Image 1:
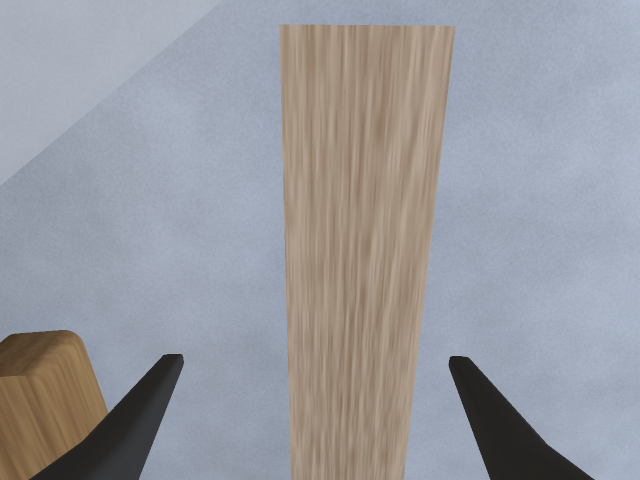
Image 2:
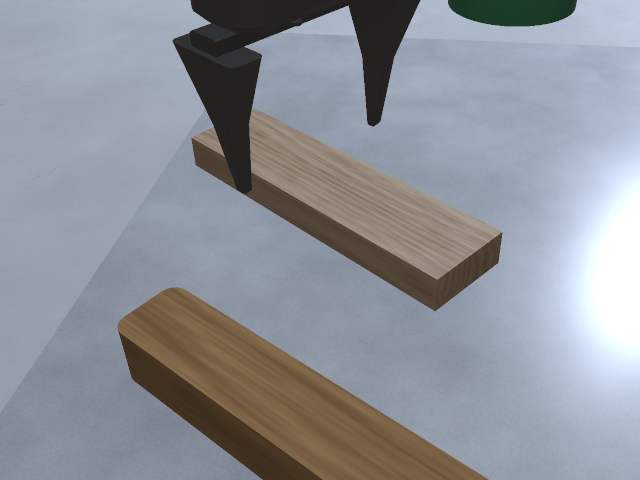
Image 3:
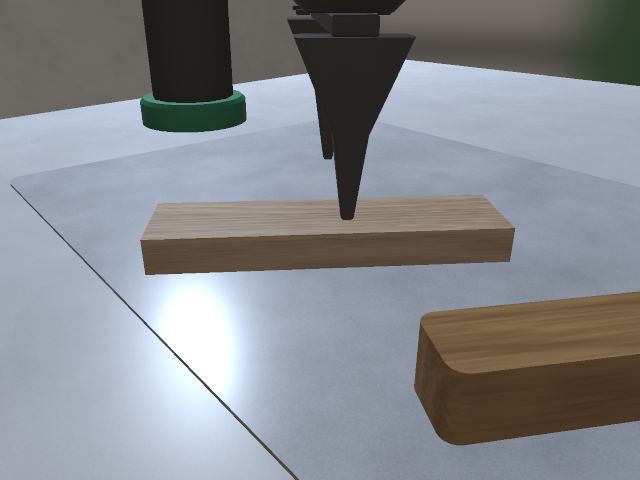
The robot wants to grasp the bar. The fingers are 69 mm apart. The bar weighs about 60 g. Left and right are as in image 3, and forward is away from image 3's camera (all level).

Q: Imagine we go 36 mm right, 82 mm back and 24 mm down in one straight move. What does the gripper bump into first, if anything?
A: The hammer
